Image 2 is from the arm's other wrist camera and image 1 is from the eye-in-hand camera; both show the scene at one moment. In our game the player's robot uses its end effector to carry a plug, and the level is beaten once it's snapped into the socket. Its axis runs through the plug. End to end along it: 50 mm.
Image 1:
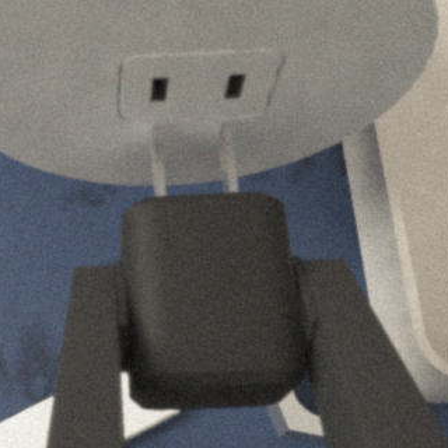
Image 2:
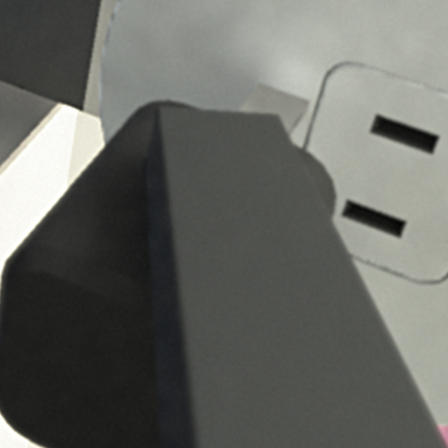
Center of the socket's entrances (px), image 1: (196, 88)
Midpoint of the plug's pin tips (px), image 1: (189, 131)
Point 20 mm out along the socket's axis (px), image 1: (204, 195)
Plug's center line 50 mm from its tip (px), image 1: (214, 397)
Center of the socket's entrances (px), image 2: (388, 177)
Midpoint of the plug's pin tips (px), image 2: (272, 138)
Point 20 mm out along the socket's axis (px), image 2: (336, 269)
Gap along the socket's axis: 0.3 mm
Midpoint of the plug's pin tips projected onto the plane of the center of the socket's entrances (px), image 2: (273, 136)
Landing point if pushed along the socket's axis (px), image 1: (189, 130)
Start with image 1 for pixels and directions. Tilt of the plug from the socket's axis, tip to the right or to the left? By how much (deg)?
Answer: Left, 1°
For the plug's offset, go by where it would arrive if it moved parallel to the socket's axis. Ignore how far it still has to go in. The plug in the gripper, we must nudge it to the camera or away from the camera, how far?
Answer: To the camera, 14.3 mm.
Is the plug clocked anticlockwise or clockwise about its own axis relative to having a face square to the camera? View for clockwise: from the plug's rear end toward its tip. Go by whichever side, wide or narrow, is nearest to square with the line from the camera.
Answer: Clockwise
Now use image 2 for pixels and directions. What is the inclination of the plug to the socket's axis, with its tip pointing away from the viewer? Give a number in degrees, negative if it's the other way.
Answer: -1
